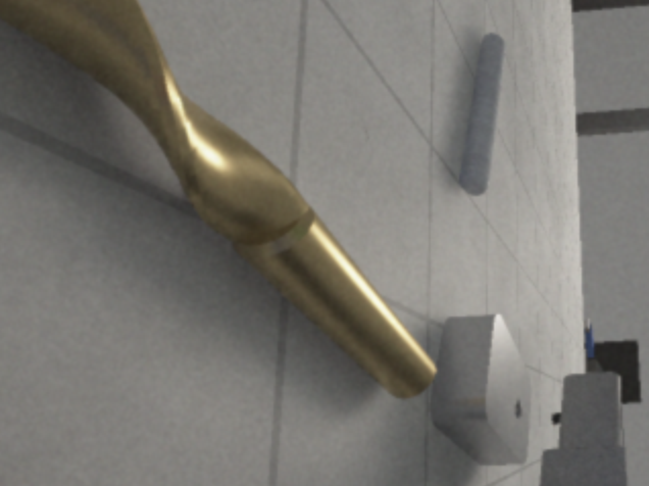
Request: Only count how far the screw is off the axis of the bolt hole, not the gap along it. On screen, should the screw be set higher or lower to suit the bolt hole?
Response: higher

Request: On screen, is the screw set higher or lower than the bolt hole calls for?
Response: lower

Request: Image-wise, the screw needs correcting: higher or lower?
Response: Higher
